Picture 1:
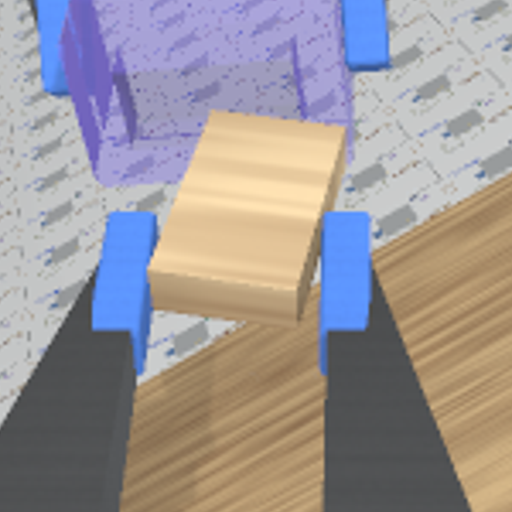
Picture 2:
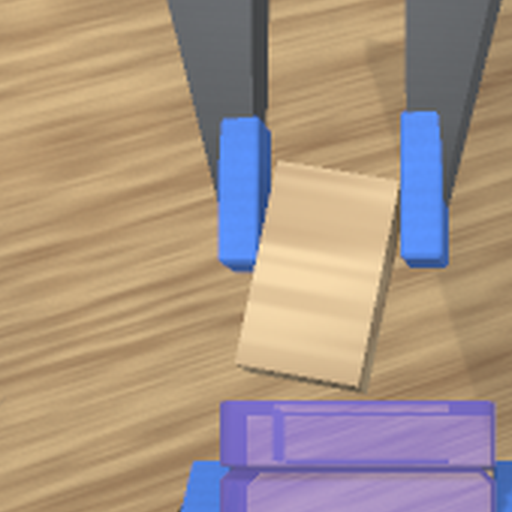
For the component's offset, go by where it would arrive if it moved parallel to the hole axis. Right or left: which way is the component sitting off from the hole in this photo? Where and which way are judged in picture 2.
left
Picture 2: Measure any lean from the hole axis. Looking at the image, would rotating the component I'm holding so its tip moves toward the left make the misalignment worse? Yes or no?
Yes
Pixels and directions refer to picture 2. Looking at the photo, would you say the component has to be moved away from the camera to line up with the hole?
No
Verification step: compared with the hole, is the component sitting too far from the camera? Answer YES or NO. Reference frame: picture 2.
YES
